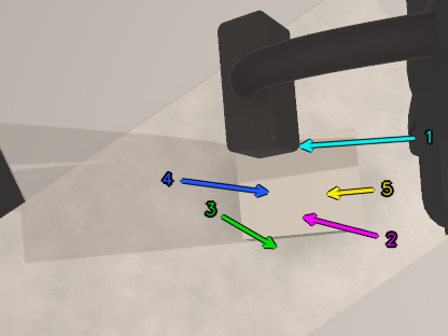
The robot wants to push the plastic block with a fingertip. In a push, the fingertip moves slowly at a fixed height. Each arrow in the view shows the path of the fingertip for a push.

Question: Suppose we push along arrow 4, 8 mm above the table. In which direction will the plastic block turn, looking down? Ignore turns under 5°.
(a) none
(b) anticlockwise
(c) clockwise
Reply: a
